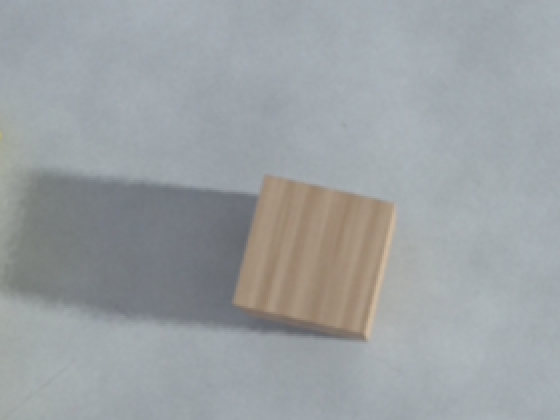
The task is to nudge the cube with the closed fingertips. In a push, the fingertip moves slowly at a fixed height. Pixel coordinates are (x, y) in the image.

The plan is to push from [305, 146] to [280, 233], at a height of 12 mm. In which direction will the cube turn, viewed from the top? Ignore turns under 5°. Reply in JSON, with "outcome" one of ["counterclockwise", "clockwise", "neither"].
{"outcome": "counterclockwise"}
